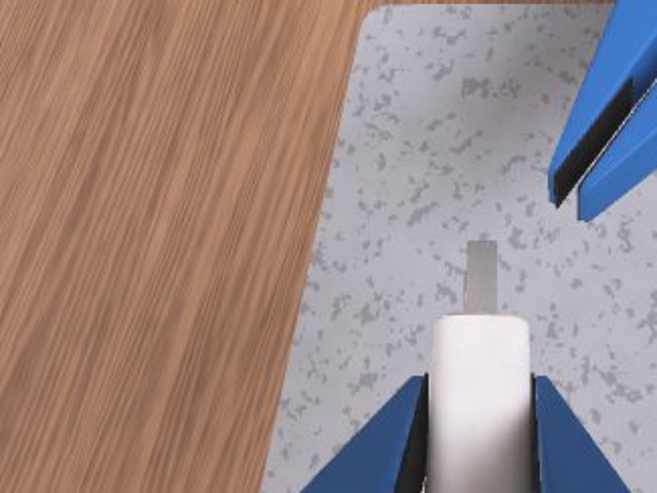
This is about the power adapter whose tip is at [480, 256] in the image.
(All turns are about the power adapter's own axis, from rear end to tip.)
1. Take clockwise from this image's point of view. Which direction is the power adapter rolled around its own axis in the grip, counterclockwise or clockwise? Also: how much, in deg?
clockwise, 6 degrees
